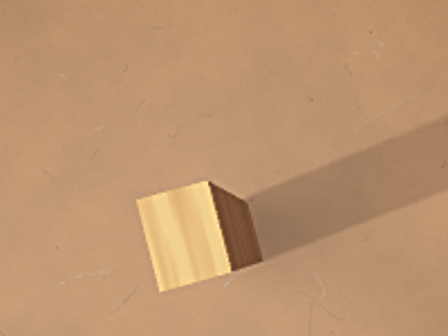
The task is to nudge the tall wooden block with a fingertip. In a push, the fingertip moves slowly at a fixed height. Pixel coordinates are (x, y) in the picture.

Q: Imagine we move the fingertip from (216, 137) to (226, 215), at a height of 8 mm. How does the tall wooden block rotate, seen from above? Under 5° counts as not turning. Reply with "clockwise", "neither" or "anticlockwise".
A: neither
